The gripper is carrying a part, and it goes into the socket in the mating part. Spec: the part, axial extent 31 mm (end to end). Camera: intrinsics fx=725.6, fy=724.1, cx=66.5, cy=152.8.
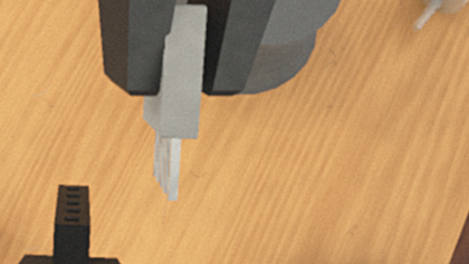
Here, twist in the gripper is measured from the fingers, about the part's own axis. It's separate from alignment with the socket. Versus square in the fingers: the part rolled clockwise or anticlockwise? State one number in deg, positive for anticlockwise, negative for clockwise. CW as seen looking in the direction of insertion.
-16
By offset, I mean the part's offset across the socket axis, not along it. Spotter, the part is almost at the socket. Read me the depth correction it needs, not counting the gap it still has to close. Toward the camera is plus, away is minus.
-3.3 mm
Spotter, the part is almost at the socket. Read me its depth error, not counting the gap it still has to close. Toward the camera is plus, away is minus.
+3.3 mm
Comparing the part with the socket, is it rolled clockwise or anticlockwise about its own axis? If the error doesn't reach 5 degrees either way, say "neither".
neither
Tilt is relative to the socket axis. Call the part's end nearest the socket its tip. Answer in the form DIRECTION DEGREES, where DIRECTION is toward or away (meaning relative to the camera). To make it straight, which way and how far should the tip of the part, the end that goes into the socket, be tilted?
away 3
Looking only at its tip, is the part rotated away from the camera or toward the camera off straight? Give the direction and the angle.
Toward the camera, 3°
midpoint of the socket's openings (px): (73, 202)
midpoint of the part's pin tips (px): (163, 186)
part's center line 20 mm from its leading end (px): (170, 74)
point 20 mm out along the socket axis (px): (77, 96)
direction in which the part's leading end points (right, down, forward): [-0.04, 0.99, 0.16]
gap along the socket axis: 4.9 mm
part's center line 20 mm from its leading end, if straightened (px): (171, 75)
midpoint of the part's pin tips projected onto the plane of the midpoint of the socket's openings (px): (162, 213)
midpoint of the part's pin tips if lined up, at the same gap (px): (74, 177)
